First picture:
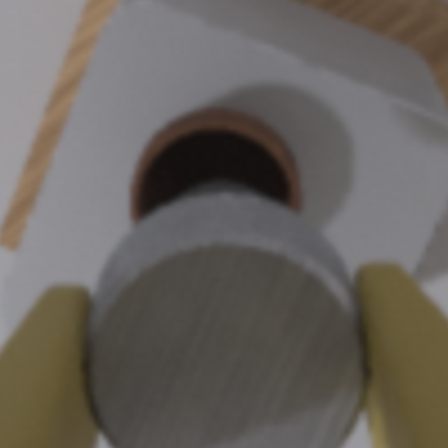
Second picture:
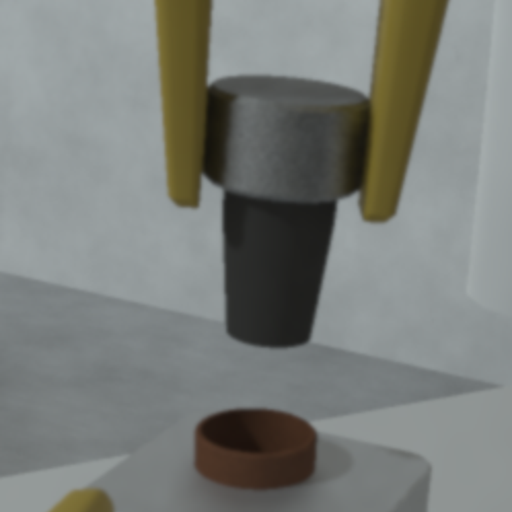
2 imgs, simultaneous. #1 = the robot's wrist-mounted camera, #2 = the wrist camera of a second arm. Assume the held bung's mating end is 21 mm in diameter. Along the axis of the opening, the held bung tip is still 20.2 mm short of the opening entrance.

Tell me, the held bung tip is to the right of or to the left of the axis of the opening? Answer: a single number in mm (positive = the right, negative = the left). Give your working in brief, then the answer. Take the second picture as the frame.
Tip at (268,333), opening at (256,430)
Gap along the axis ≈ 20.2 mm
Pushed straight in, it lands at (264,430)
Its miss has a component of 8.1 px to the right
Scale that way ≈ 5.05 px/mm
Offset = 8.1 / 5.05 = 1.6 mm
Final answer: 1.6

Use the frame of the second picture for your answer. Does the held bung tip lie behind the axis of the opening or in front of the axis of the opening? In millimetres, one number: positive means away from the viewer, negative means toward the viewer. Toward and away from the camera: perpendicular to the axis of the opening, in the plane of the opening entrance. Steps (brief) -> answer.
The second picture: tip at (268,333), opening at (256,430)
The first picture: tip at (221,243), opening at (214,203)
Let g be the gap along the axis, d the offset away from the second picture's camera, and s the offset to the right in the second picture
s ≈ 1.6 mm
In the second picture it looks 18.7 mm out along the axis: 0.92 g + 0.4 d = 18.7
In the first picture it looks 5.0 mm out along the axis: 0.27 g - 0.95 d - 0.16 s = 5.0
Solving: g = 20.2 mm, d = 0.2 mm
Final answer: 0.2

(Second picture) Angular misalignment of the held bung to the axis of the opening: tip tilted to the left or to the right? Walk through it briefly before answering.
Tip at (268,333)
30 mm back along its center line: (282,177)
If it were straight, that would be at (275,177)
The difference has a component of 6.9 px to the right
At about 5.48 px/mm, that's 6.9 / 5.48 = 1.3 mm
Its tail end leans asin(1.3 / 30) = 2° that way, so its tip points to the left
Final answer: Left

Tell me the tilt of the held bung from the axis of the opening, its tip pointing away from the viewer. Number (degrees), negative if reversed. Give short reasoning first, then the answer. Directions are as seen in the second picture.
If it were straight, the held bung would be seen about 71° from end-on
It's seen about 71° from end-on
Its tail end leans 71 - 71 = 0°
Final answer: 0
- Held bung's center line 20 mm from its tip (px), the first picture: (223,293)
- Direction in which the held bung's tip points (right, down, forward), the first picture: [0.04, -0.32, 0.94]
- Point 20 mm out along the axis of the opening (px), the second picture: (260,334)
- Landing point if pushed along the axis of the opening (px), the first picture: (226,201)
